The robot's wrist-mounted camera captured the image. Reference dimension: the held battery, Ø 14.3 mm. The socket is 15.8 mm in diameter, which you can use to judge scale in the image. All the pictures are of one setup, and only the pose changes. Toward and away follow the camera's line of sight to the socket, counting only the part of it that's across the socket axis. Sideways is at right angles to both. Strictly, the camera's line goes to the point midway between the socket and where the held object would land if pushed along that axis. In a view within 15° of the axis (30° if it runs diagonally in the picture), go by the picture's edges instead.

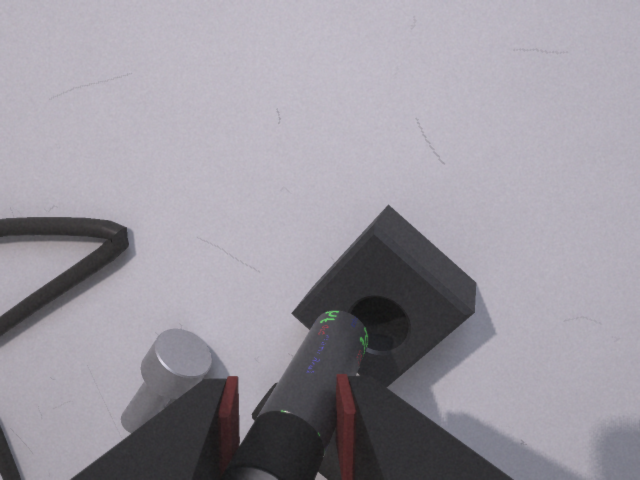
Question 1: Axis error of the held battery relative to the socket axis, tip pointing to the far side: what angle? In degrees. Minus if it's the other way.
-3
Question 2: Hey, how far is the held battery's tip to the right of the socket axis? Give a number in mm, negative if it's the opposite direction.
-7.5
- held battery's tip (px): (340, 334)

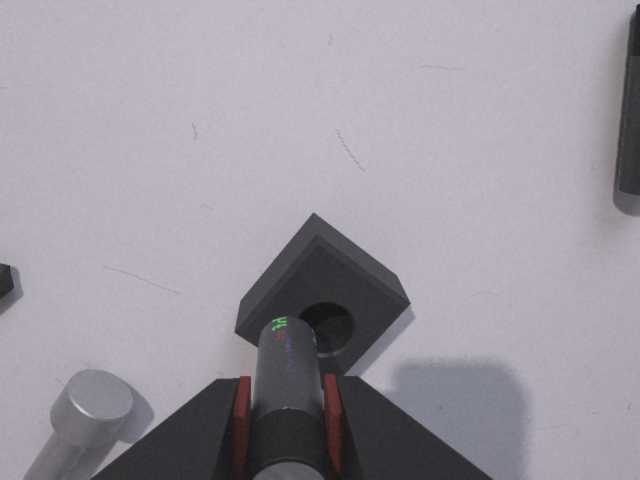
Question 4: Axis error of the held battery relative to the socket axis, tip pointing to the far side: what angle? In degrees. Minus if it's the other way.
2
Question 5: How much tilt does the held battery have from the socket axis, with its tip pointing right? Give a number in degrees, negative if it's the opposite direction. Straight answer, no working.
0
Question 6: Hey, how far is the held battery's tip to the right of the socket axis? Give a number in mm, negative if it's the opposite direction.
-10.0
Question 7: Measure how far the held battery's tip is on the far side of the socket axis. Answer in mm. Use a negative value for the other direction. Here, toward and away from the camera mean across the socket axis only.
-3.7
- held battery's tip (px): (287, 341)

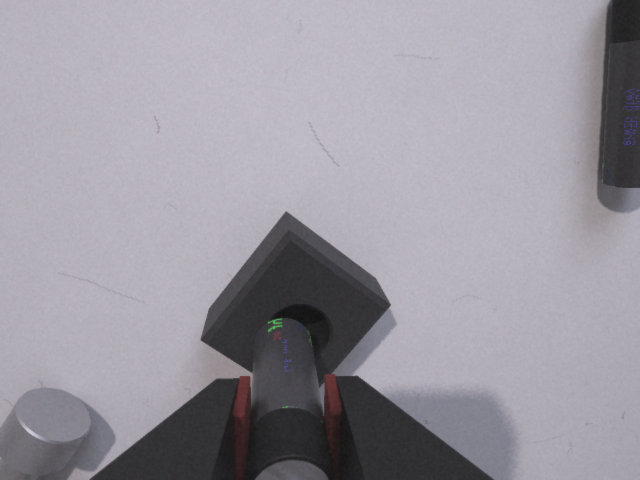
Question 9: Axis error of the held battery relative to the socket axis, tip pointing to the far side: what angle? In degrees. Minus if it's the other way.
0
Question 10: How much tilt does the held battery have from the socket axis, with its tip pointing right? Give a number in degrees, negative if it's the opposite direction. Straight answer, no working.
0
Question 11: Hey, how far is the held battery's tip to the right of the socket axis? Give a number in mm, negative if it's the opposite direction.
-4.3
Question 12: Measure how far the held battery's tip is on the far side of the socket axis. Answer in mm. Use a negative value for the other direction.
1.2
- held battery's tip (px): (282, 343)

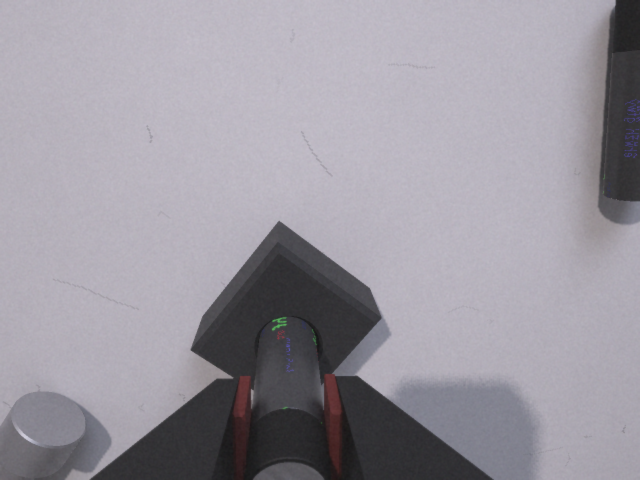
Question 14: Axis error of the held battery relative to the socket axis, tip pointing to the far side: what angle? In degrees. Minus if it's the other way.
0
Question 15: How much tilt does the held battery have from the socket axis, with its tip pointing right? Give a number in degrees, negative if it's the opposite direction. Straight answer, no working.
0
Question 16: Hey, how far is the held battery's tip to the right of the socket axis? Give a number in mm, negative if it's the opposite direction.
-0.3
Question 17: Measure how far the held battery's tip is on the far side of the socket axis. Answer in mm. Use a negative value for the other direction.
-1.7
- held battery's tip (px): (287, 341)

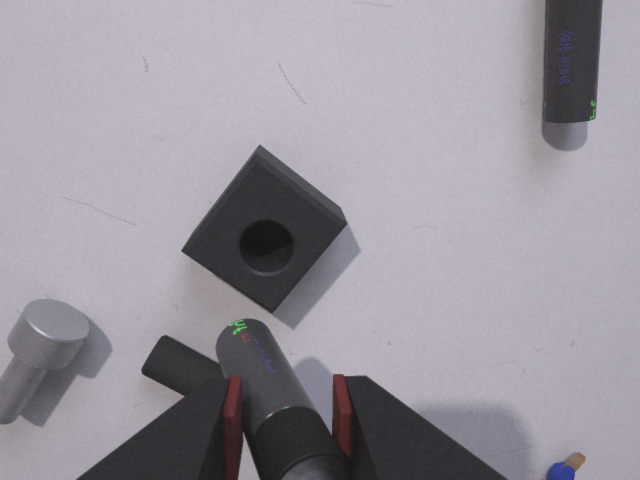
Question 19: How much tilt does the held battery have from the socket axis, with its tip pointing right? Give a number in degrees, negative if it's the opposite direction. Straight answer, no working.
-17
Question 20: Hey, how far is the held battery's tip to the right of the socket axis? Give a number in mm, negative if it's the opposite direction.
-2.2
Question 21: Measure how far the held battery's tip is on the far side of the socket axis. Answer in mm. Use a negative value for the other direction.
16.4
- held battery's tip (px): (244, 344)

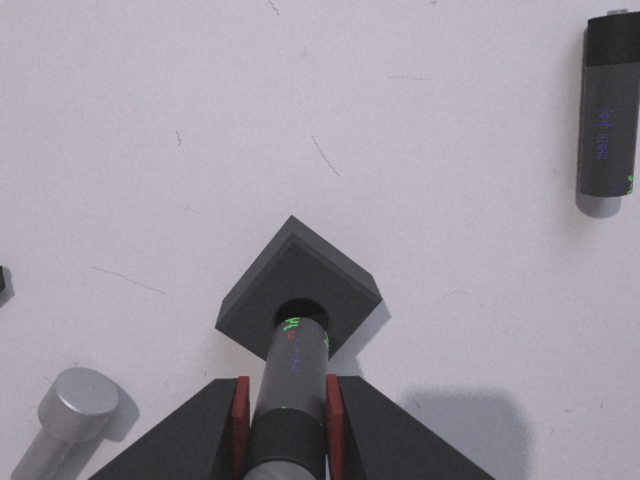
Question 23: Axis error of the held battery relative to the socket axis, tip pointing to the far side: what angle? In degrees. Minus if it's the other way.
1
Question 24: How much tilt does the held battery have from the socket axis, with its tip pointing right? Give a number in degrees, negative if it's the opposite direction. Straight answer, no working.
5
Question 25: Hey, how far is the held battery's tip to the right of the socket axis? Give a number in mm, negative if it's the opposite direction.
-0.5
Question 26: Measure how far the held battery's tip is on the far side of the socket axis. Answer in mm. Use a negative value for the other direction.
-4.3
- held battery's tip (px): (300, 342)

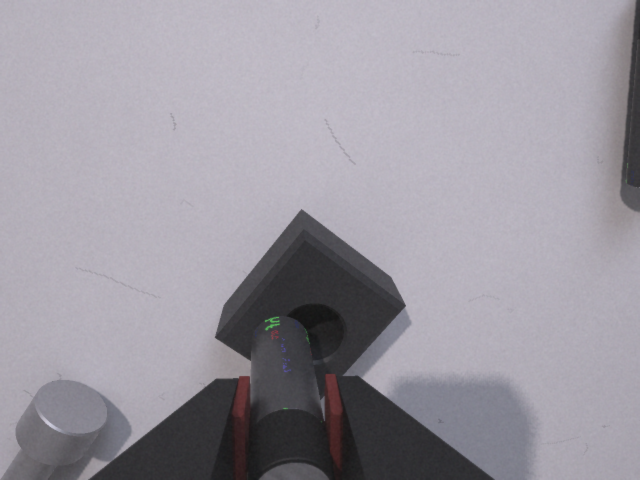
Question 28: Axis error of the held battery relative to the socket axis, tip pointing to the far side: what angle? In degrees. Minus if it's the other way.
0
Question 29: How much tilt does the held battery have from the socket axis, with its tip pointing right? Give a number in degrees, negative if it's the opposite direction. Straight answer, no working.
-3
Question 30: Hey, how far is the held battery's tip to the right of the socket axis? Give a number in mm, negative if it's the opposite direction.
-8.4
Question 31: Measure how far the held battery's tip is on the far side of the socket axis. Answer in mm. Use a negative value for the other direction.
0.9
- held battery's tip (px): (280, 341)

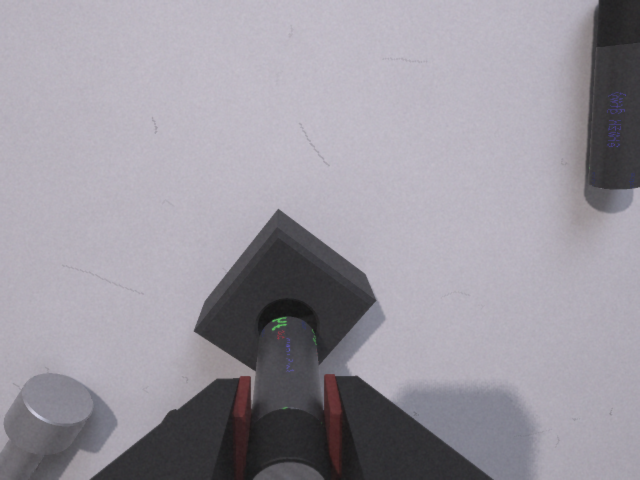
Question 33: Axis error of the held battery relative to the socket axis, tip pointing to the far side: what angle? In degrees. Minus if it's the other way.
0
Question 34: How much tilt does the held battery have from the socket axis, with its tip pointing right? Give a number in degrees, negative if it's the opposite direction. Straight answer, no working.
0
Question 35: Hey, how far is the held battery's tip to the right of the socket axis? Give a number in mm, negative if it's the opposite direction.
0.0
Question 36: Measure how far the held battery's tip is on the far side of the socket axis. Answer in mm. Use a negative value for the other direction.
0.0
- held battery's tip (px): (287, 341)
